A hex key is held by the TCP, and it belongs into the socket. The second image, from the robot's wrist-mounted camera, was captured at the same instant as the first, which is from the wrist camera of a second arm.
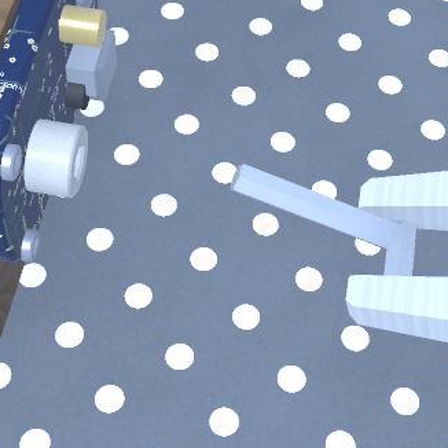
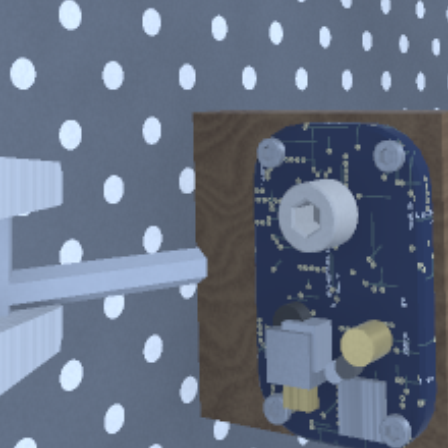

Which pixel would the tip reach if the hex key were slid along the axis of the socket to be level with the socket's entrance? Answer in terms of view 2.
(294, 238)
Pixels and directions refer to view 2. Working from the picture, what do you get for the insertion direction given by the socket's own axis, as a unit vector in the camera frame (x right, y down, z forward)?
[0.51, -0.02, 0.86]
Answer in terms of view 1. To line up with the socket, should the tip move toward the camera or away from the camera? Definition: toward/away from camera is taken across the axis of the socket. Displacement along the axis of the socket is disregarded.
Toward
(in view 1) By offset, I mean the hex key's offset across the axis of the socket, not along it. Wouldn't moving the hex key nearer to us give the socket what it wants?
Yes
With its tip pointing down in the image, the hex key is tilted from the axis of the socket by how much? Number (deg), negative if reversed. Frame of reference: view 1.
-12
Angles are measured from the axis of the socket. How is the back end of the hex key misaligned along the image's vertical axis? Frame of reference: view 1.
Tilted down
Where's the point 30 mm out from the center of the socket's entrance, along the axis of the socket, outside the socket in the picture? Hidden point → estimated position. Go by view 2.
(196, 246)
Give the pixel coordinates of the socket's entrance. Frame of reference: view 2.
(305, 218)
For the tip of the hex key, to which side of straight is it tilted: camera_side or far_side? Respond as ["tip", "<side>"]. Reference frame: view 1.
["tip", "camera_side"]
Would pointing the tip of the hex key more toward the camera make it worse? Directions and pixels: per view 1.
Yes
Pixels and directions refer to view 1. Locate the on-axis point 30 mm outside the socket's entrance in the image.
(255, 190)
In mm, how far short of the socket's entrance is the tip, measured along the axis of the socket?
26.3 mm
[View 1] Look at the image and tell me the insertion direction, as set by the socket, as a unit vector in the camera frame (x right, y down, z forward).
[-0.99, -0.16, 0.05]
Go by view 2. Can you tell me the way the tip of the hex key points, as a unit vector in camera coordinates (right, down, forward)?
[0.77, 0.00, 0.64]
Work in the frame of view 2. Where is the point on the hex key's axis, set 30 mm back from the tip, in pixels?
(9, 291)
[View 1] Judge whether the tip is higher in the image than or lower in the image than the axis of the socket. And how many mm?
Higher, 1.8 mm
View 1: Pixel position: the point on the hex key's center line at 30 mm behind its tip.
(390, 236)
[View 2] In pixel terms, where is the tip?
(200, 265)
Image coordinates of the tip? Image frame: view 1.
(235, 176)
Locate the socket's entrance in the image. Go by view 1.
(79, 162)
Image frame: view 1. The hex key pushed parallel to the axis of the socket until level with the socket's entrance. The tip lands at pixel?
(86, 152)
